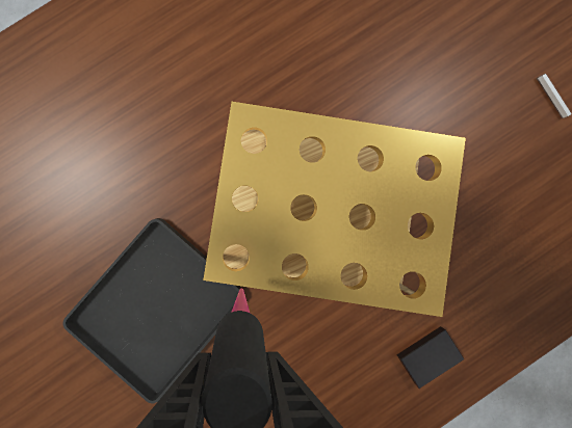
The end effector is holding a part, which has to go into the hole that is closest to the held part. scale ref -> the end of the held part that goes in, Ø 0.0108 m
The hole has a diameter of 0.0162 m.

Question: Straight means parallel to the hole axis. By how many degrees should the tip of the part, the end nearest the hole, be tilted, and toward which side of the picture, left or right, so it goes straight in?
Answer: 2° to the left
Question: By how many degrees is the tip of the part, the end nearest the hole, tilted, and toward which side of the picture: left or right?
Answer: 2° to the right
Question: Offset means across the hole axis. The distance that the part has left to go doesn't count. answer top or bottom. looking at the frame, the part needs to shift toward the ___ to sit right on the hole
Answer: top
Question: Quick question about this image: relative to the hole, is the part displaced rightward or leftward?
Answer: It's displaced rightward.
